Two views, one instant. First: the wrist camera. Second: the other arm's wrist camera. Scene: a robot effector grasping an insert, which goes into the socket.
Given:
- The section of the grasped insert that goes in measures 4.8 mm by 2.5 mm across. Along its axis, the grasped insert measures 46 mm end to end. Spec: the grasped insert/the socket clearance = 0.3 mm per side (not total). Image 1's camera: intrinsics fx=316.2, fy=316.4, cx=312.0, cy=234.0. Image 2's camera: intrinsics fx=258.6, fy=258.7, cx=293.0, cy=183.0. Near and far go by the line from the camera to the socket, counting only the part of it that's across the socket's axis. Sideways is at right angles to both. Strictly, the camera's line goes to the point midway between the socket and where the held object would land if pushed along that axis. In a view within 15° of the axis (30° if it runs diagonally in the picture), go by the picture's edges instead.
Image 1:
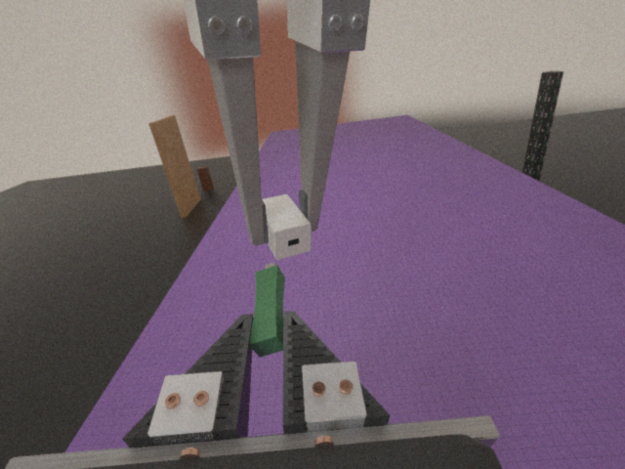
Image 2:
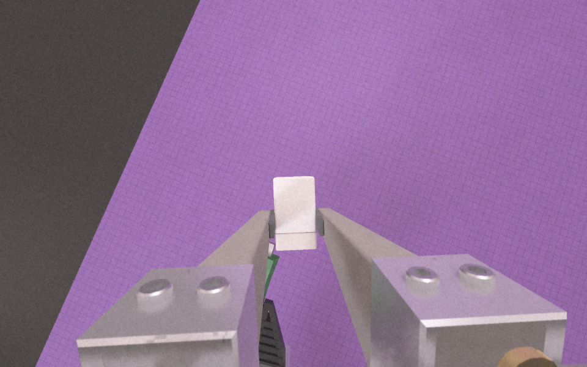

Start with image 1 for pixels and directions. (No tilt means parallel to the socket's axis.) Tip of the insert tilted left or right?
Right
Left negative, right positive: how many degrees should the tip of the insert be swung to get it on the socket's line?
-19°
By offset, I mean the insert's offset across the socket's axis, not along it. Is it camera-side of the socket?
No.
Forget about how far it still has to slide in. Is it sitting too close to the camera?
No
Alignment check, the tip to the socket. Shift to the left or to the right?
right
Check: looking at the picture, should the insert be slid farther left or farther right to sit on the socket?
Farther right
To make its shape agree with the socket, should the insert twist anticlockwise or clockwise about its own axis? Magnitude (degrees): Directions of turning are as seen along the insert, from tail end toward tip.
Can't tell exactly from this view: probably between 38° clockwise and 7° clockwise. A closer look or another angle would help.
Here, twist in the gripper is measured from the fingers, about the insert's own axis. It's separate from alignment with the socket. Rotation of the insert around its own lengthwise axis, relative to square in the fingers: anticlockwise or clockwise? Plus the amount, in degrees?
Can't tell exactly from this view: somewhere between 7° clockwise and 24° anticlockwise. I'd look again from closer, or from another side.
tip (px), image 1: (270, 265)
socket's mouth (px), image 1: (293, 242)
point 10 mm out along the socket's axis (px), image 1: (301, 253)
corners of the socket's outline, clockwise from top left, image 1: (288, 240), (298, 238), (298, 243), (288, 246)
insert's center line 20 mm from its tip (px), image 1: (269, 295)
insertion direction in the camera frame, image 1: [-0.40, -0.52, 0.76]
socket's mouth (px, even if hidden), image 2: (295, 244)
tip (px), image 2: (271, 242)
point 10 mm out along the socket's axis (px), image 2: (296, 264)
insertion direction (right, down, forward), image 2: [-0.04, -1.00, -0.05]
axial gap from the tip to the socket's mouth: 1.0 mm
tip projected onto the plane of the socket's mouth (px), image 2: (271, 240)
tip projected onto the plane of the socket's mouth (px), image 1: (270, 264)
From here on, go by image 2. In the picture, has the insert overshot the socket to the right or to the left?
It has overshot to the left.
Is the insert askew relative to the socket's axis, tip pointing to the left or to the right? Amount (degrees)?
right, 19°
